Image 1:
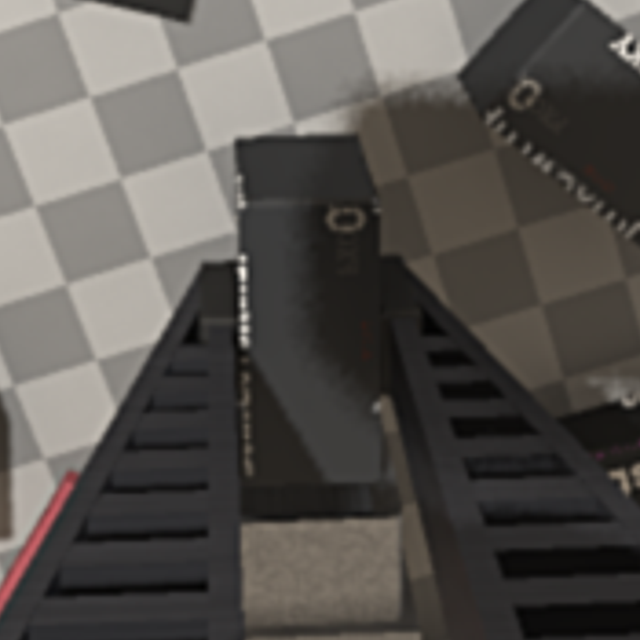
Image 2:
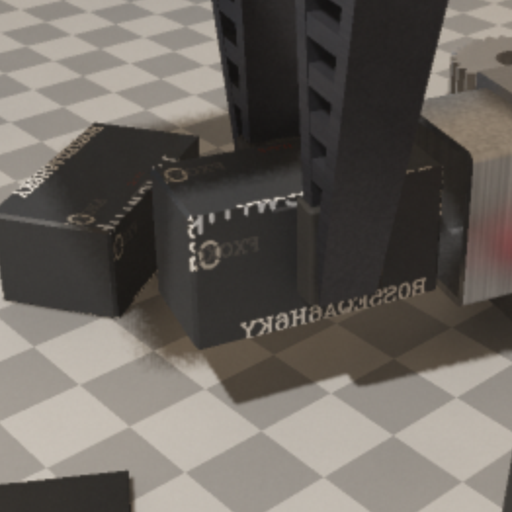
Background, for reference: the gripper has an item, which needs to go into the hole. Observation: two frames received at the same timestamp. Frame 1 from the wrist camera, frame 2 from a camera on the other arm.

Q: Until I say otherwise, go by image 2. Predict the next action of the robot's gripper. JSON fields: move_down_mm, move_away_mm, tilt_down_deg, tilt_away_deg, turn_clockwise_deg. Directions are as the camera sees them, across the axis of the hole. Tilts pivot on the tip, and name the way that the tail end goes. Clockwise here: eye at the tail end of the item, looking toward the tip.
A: {"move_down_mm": 0.4, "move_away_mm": 0.3, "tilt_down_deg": 0, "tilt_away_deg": 0, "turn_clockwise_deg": 0}
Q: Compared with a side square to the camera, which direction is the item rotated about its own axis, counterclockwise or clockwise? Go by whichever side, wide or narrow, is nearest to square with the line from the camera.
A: Clockwise
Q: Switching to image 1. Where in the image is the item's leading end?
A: (306, 435)
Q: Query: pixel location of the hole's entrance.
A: (307, 453)
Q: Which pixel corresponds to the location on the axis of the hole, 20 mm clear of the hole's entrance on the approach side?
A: (305, 341)
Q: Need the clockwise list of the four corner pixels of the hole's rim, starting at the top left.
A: (233, 403), (367, 398), (391, 510), (238, 516)
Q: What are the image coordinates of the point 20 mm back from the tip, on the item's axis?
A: (305, 322)
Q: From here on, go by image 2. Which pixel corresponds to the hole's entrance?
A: (431, 203)
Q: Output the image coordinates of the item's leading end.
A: (414, 204)
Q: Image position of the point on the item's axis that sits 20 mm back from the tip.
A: (315, 226)
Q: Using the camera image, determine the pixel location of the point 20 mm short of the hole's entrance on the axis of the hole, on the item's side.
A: (333, 224)
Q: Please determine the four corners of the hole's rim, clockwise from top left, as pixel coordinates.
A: (404, 111), (468, 160), (458, 298), (399, 241)
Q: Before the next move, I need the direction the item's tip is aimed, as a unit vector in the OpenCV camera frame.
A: [0.89, -0.19, 0.42]
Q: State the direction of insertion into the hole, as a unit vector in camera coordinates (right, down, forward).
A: [0.89, -0.19, 0.41]
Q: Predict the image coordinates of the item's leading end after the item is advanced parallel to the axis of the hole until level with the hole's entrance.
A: (431, 201)
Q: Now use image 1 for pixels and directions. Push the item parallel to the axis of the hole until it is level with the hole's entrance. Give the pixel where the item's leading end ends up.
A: (307, 455)
